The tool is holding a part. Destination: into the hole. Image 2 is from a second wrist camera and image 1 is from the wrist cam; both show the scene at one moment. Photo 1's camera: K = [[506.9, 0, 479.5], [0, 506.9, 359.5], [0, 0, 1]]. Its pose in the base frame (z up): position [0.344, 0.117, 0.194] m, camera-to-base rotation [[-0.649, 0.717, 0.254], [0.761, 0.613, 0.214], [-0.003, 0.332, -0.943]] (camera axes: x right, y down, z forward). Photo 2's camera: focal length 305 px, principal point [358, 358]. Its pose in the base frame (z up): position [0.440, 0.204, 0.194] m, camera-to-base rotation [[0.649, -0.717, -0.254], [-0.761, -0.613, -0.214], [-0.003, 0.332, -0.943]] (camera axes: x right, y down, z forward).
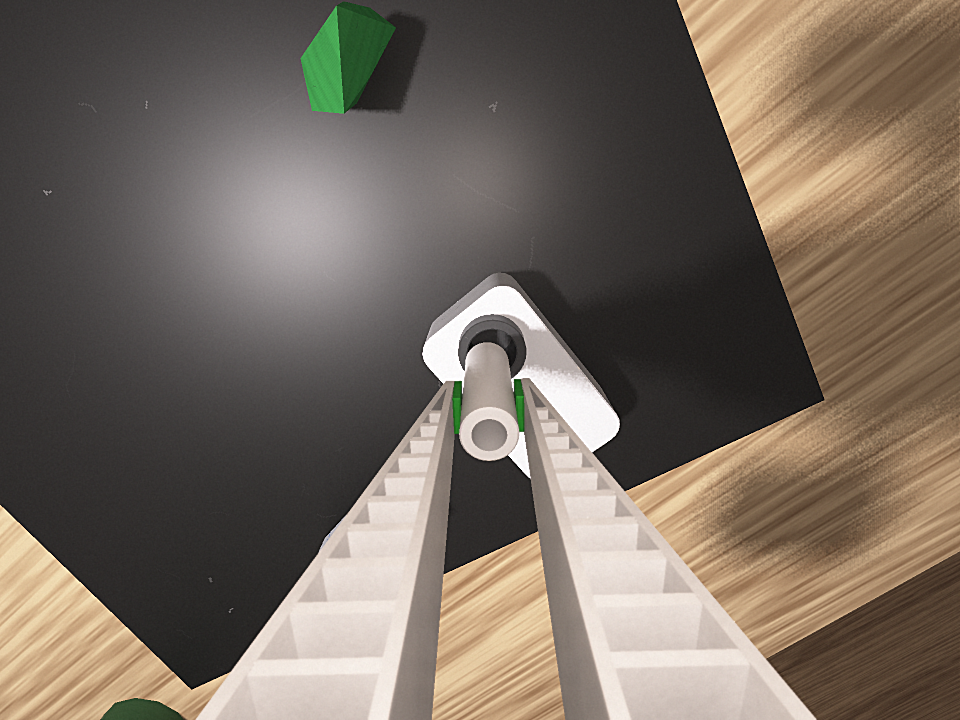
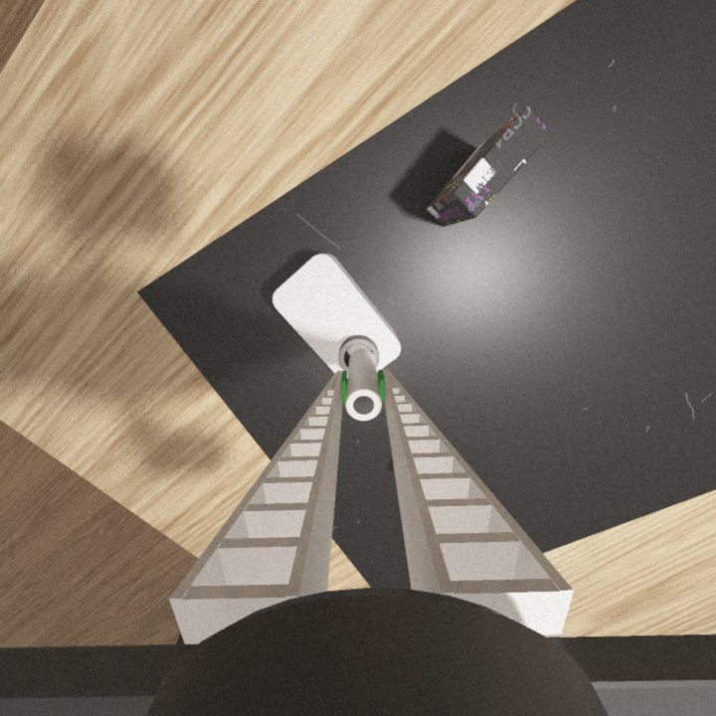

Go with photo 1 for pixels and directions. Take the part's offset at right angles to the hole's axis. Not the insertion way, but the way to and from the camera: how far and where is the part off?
1 mm too far from the camera

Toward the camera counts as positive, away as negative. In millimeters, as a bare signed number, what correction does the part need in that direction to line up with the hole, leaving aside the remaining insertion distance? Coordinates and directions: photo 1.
1

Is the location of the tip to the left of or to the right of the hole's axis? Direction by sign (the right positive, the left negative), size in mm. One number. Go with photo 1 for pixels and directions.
-2

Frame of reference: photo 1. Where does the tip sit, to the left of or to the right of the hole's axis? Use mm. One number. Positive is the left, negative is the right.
2

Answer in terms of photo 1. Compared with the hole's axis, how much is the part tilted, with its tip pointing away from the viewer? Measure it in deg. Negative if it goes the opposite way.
0
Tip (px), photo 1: [487, 362]
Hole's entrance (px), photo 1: [492, 353]
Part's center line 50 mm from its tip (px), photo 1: [488, 422]
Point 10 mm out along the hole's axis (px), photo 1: [492, 361]
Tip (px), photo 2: [362, 361]
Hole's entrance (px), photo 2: [358, 358]
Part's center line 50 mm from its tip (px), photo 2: [363, 397]
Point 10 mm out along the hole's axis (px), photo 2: [358, 363]
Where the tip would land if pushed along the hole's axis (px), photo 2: [362, 356]
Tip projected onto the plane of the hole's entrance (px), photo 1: [486, 355]
